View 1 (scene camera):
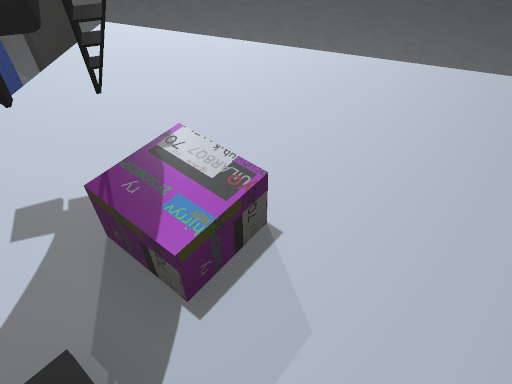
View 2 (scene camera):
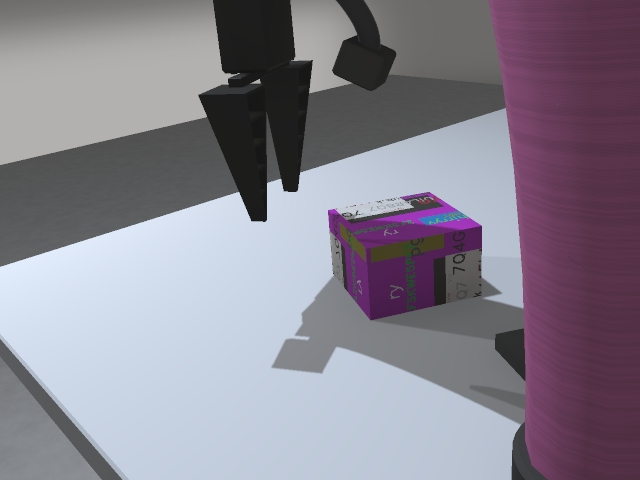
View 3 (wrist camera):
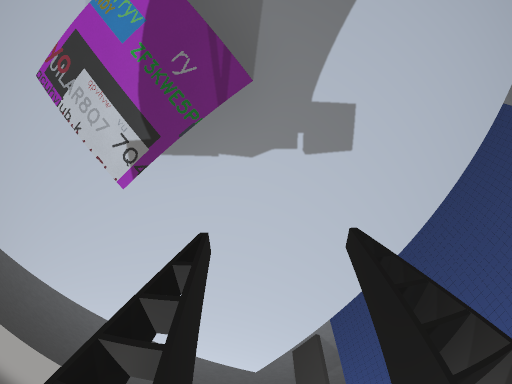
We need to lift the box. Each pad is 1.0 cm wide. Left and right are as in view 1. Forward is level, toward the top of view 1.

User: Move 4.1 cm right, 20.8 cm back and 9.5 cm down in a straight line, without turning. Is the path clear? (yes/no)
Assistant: no
